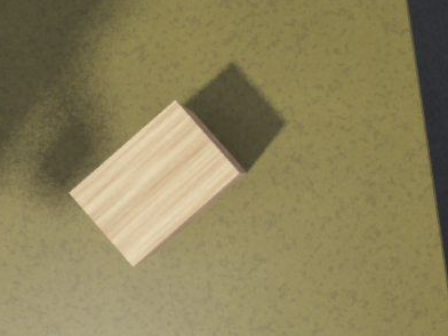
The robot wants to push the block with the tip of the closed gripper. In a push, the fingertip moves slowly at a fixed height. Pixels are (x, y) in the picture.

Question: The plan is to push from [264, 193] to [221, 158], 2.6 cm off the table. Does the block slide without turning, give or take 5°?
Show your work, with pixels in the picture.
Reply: In the picture, it goes mostly left.
The center of mass is at [166, 182].
The push's line passes above the center of mass.
Pushing left, above the center of mass, turns it counterclockwise.
Answer: No.
